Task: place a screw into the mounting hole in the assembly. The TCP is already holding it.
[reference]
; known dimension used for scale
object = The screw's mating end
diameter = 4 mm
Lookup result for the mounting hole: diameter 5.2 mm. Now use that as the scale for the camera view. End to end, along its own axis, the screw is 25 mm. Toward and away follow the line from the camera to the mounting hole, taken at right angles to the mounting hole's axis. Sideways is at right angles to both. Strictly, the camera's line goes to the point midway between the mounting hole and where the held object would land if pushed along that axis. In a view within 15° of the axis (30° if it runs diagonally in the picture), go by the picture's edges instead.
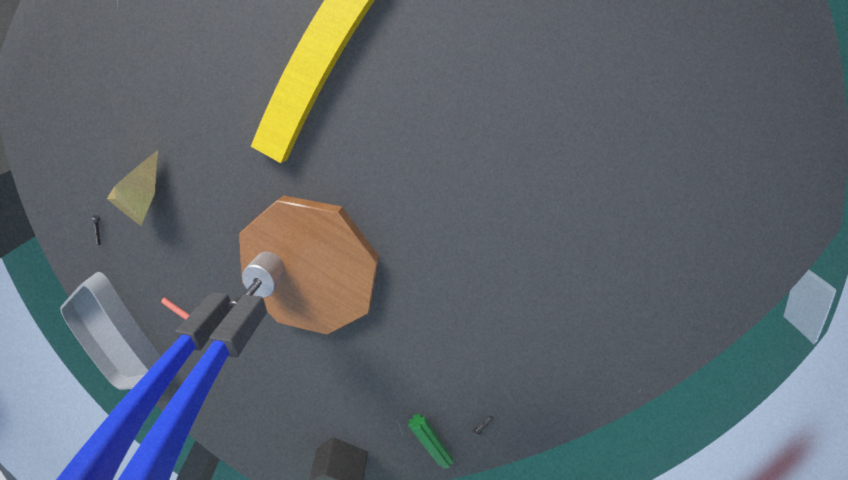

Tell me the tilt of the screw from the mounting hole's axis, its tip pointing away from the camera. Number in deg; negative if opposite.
2
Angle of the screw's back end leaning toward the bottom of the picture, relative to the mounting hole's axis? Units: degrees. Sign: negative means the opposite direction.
-1
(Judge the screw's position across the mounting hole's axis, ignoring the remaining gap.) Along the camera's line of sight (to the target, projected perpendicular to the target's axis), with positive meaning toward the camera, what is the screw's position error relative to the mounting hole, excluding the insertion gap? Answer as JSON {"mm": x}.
{"mm": 3.8}
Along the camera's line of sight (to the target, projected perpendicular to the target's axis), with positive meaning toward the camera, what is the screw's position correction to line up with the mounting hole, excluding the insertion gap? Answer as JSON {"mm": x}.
{"mm": -3.8}
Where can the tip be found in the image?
(258, 282)
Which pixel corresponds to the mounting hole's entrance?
(257, 282)
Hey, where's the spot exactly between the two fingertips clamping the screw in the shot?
(238, 302)
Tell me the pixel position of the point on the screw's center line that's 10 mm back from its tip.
(249, 292)
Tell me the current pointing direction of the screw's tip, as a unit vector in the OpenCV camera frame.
[-0.02, -0.36, 0.93]
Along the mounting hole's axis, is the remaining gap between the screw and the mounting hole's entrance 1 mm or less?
no
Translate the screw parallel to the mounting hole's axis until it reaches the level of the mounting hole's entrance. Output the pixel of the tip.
(261, 278)
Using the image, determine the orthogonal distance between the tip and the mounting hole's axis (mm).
3.8 mm
